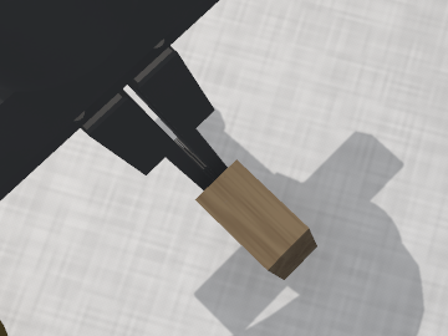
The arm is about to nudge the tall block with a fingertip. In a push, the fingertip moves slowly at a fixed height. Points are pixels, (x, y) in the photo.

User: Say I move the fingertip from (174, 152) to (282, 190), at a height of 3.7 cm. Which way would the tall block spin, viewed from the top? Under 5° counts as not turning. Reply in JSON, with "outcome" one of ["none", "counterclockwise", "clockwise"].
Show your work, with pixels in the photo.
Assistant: In the photo, it goes mostly right.
The center of mass is at (262, 225).
The push's line passes above the center of mass.
Pushing right, above the center of mass, turns it clockwise.
Answer: {"outcome": "clockwise"}
